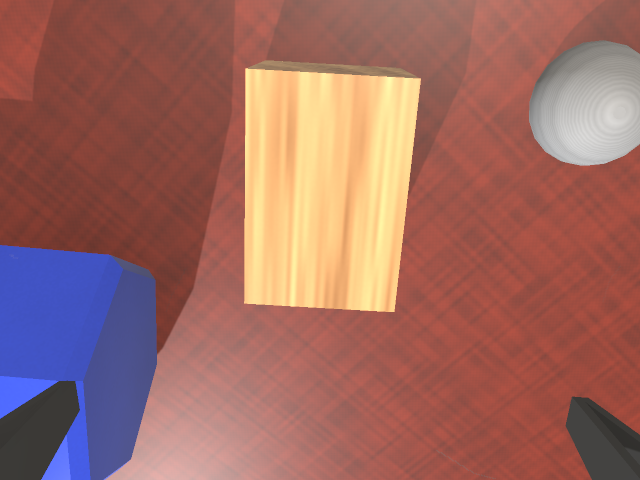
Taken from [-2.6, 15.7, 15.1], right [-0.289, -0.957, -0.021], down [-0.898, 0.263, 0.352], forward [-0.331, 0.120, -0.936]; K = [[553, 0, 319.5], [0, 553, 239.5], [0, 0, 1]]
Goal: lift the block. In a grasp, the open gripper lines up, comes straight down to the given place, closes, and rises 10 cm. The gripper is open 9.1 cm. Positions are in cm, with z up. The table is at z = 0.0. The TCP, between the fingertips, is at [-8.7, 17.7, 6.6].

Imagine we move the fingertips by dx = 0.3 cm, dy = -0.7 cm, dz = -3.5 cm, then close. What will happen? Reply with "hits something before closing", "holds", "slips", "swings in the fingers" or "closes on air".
holds

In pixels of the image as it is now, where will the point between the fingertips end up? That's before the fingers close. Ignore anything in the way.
[348, 294]

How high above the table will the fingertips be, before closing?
3.1 cm

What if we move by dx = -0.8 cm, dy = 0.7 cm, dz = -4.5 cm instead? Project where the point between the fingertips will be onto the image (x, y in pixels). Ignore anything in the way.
[308, 325]

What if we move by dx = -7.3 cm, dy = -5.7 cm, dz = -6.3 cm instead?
[560, 422]

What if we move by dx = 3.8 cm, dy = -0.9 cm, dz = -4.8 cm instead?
[317, 143]

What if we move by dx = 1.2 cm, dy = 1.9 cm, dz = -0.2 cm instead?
[207, 368]
